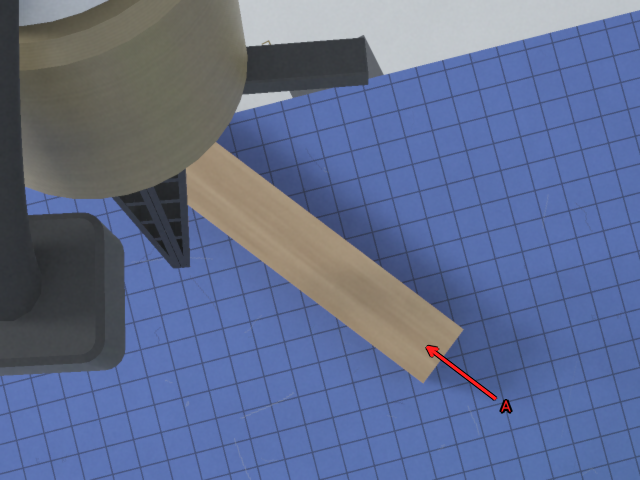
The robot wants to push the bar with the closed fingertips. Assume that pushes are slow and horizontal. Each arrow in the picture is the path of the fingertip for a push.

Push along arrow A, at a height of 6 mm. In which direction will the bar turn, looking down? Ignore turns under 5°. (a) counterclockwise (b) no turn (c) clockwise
b
